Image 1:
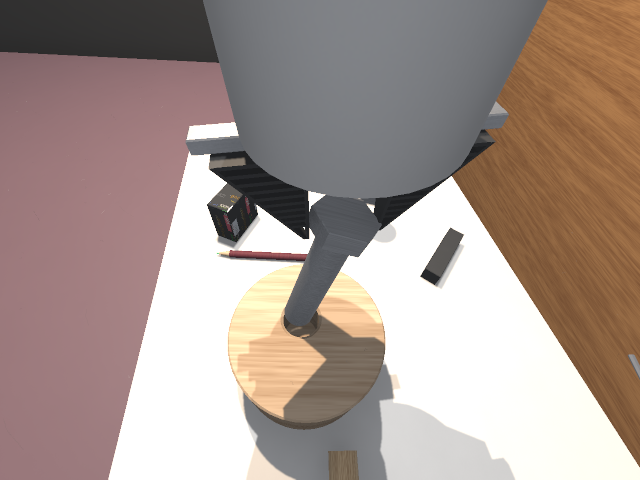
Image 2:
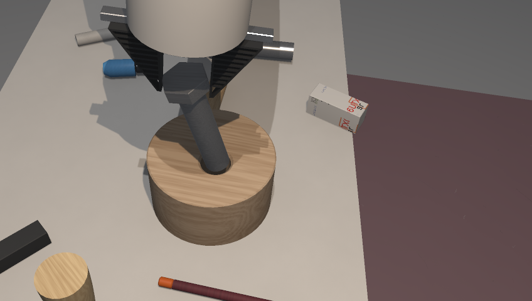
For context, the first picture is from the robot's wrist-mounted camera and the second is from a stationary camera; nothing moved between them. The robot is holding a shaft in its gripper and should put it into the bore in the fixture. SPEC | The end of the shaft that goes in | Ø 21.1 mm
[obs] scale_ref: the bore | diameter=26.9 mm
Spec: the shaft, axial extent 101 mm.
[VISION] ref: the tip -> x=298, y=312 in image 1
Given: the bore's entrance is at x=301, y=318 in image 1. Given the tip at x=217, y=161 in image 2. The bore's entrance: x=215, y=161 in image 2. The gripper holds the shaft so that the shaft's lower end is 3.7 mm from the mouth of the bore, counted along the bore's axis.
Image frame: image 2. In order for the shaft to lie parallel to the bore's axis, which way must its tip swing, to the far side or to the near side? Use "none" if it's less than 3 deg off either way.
none
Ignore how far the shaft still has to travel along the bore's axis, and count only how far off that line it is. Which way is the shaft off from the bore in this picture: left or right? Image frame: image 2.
right
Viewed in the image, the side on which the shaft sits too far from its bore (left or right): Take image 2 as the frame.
Right
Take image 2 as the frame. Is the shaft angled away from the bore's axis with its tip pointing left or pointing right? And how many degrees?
14.3 deg right
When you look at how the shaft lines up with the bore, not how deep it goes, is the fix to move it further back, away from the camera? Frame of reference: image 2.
Yes
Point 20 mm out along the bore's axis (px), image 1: x=301, y=307
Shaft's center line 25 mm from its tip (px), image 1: x=307, y=295
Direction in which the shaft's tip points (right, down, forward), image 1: [-0.29, 0.65, 0.70]
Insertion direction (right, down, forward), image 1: [-0.06, 0.61, 0.79]
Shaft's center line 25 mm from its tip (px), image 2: x=210, y=143
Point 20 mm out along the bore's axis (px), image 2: x=215, y=146
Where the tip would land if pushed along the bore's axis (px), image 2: x=217, y=164
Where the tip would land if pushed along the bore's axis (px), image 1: x=298, y=314
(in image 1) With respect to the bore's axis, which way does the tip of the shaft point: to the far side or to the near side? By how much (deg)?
4.9 deg to the near side
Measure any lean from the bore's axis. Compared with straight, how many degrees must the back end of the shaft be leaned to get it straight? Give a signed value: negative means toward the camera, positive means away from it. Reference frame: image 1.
-4.9°
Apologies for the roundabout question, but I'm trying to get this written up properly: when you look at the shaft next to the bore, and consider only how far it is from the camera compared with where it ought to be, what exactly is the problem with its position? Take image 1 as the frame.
It's too far from the camera
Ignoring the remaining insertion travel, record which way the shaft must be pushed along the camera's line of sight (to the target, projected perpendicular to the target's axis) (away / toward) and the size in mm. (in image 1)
Toward, 3.0 mm
